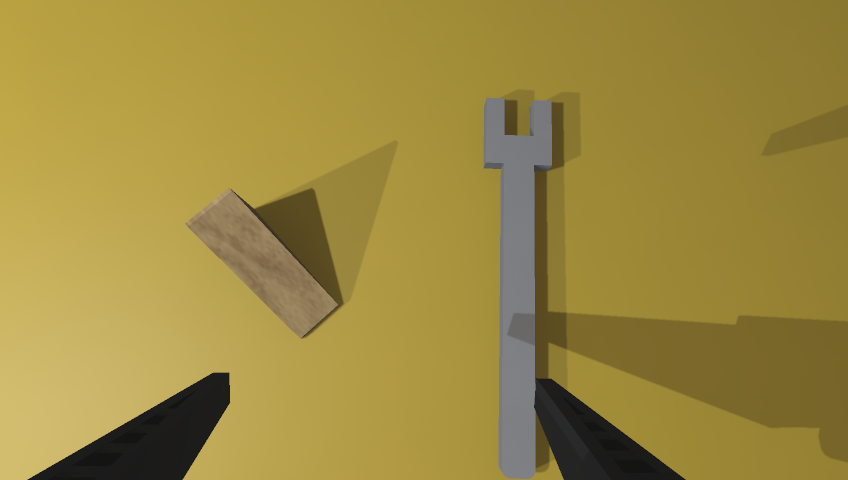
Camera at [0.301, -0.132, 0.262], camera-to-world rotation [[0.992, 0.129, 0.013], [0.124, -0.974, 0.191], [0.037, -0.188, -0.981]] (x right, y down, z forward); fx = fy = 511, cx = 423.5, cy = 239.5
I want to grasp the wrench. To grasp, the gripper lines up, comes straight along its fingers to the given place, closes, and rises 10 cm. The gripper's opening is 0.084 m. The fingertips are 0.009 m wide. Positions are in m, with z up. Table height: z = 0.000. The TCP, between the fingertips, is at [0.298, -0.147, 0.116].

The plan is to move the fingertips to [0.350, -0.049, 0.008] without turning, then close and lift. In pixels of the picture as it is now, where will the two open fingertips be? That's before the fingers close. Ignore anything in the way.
[437, 186] and [598, 191]

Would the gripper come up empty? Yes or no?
No

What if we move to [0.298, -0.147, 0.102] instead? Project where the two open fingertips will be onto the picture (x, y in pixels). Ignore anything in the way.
[245, 383] and [524, 388]

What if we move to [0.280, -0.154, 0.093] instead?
[194, 398] and [461, 402]

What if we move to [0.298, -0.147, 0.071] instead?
[273, 375] and [505, 379]

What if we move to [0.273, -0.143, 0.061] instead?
[214, 355] and [435, 360]
